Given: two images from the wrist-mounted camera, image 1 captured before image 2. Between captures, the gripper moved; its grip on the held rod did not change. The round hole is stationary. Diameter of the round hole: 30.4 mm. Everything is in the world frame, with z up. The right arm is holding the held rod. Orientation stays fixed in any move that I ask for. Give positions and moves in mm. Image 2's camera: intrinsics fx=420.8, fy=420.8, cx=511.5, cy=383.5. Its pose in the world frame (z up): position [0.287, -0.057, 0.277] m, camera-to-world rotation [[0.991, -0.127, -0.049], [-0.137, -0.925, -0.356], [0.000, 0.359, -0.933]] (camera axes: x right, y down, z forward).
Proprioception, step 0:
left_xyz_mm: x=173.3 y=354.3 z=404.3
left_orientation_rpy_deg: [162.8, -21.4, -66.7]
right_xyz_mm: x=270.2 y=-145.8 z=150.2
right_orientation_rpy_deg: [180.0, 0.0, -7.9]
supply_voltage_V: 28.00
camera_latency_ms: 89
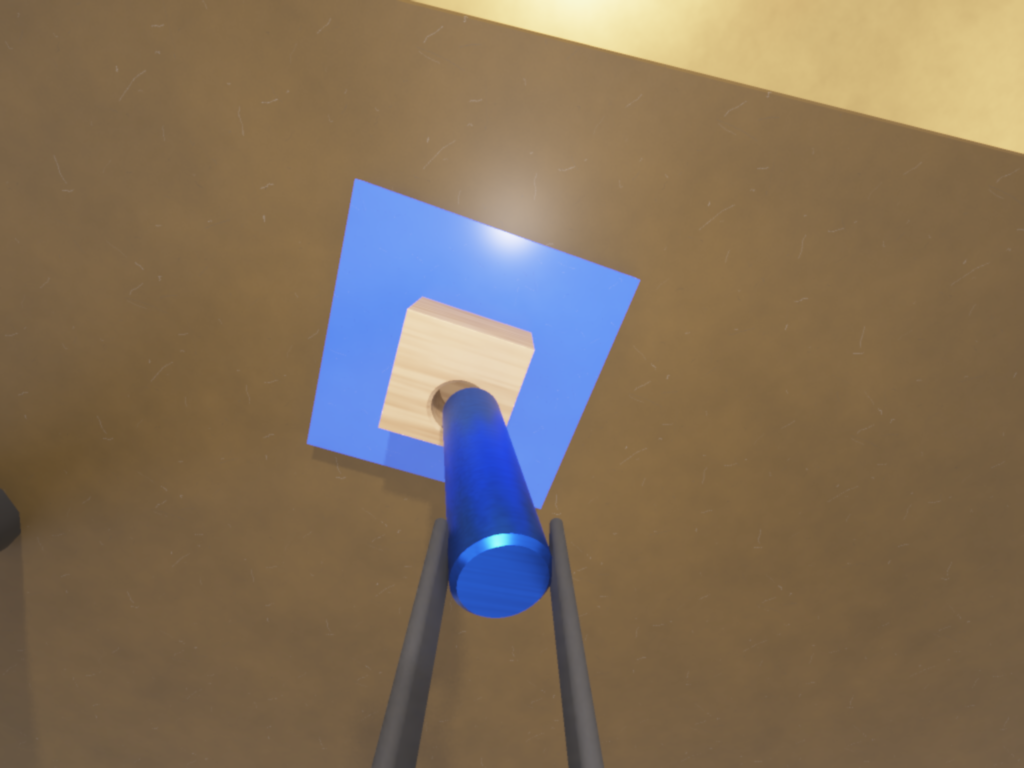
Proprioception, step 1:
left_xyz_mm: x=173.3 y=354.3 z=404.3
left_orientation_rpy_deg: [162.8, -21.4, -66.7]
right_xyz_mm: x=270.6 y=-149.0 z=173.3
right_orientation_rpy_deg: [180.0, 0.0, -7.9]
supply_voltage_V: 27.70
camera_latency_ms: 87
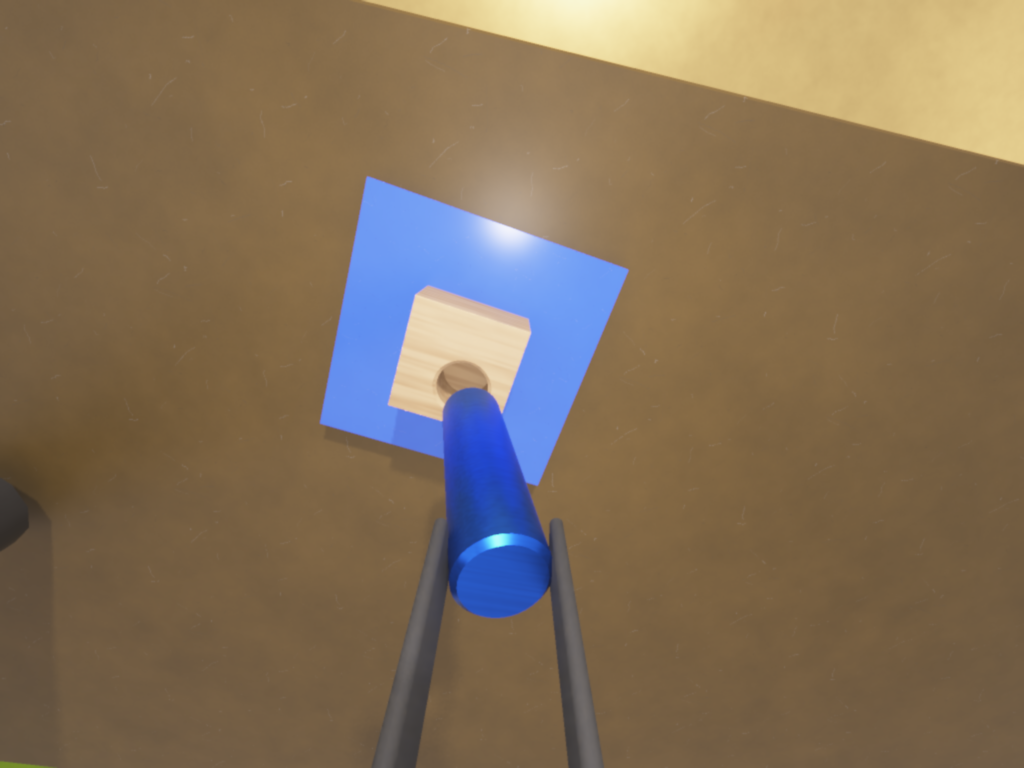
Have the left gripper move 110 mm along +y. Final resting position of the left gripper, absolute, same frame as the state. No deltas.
x=173.3 y=464.3 z=404.3
